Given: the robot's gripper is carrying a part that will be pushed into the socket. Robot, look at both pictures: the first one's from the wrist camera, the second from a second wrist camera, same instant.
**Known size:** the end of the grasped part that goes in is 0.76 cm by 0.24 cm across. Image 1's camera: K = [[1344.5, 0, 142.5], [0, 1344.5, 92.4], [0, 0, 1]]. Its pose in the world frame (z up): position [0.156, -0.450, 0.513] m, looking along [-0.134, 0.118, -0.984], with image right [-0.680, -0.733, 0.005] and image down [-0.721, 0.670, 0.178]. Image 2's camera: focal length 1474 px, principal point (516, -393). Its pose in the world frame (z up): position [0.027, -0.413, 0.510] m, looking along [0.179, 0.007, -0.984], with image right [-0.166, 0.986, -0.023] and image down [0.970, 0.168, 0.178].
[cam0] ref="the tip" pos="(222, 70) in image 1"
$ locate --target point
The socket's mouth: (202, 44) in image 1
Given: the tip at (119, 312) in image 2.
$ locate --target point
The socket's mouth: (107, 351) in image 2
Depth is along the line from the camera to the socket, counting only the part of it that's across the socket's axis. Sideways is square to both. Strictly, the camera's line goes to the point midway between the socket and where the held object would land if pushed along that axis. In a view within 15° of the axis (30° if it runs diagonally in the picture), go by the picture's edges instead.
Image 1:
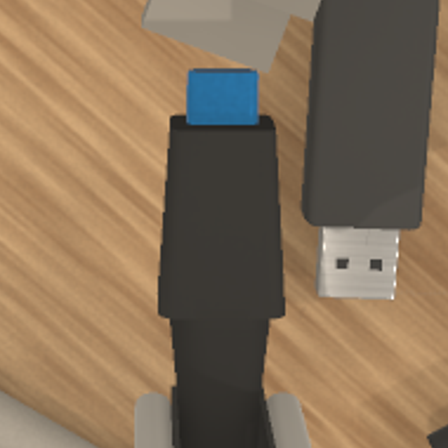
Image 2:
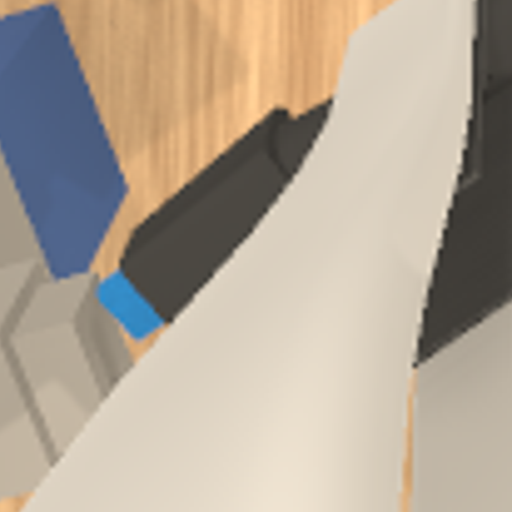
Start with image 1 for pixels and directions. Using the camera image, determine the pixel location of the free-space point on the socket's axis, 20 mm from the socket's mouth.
(137, 218)
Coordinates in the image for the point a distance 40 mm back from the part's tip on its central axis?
(218, 420)
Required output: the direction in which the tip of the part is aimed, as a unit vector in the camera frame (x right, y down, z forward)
[0.00, -0.98, -0.20]
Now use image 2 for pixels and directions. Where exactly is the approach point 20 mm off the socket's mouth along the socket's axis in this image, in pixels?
(287, 302)
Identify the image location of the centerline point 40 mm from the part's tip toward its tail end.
(419, 96)
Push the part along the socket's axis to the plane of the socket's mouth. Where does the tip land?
(101, 317)
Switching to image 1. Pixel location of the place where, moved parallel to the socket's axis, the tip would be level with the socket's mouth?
(229, 52)
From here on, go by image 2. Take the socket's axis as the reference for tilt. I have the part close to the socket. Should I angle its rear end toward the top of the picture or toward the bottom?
Bottom
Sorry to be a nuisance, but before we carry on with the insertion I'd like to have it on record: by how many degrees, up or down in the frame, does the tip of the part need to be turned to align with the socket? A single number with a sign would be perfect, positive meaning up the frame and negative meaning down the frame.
+18°
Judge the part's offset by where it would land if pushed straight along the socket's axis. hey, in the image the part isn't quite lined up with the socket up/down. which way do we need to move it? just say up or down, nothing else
down
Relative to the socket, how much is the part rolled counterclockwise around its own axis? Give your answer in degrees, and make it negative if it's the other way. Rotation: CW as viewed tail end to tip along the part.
0
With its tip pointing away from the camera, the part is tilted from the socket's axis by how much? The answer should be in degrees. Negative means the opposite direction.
+10
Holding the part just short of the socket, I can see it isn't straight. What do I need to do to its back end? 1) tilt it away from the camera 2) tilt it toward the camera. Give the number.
1
